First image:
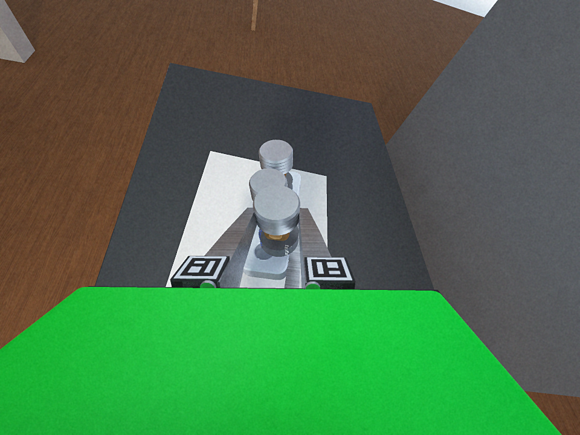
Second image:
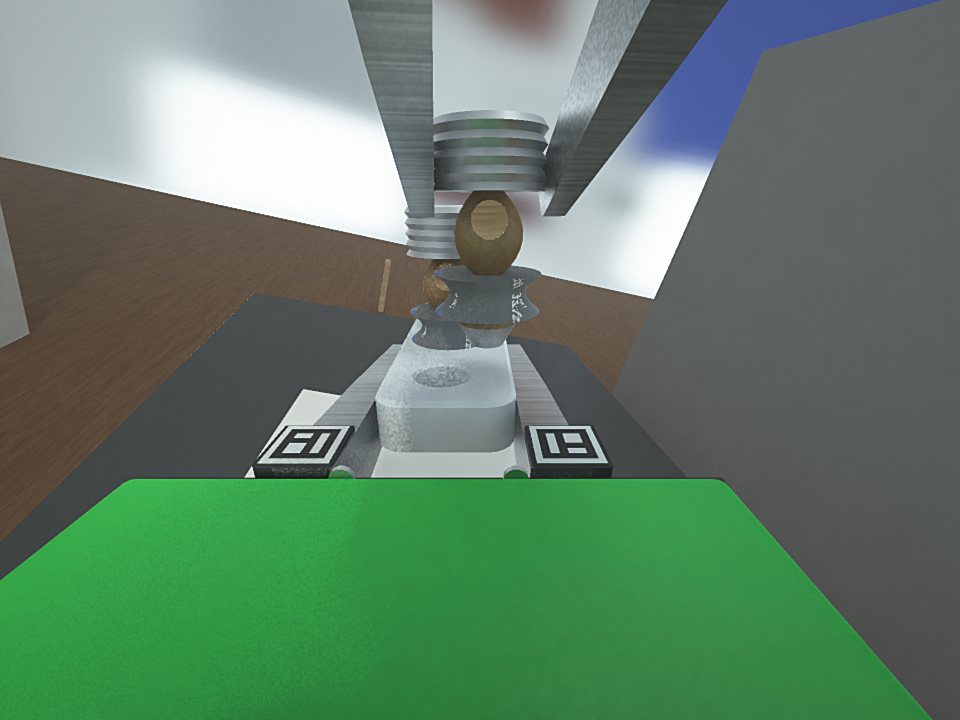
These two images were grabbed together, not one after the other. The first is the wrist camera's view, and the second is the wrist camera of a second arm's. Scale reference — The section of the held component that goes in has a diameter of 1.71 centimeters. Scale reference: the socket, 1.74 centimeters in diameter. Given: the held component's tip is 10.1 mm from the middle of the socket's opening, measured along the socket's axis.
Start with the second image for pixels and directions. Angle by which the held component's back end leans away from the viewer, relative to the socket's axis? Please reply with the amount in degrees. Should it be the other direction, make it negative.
0
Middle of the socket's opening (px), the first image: (264, 250)
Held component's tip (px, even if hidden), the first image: (279, 245)
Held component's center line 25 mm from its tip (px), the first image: (278, 230)
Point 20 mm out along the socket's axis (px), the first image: (262, 239)
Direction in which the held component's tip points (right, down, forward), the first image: [0.00, 0.57, 0.82]
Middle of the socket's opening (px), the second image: (442, 374)
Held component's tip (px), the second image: (487, 342)
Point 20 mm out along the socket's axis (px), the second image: (440, 313)
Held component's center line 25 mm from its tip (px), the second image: (487, 261)
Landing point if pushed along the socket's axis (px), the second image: (486, 372)
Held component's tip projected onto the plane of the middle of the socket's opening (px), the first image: (280, 250)
